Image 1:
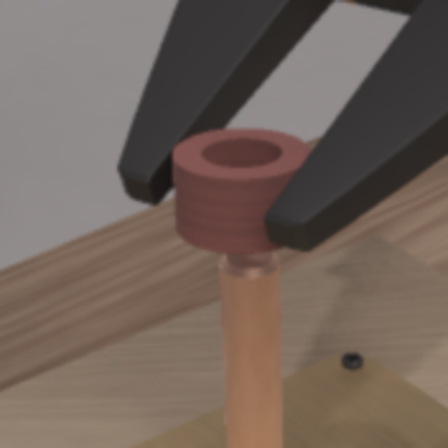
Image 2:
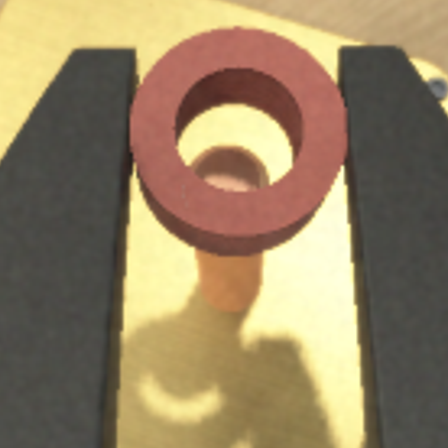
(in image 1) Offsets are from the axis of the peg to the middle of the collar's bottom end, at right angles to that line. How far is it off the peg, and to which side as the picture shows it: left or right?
1.0 mm to the left

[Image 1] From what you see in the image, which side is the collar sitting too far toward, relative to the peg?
The left

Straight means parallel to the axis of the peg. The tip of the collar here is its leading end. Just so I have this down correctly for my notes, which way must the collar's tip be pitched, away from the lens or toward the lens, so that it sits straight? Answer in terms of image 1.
Away
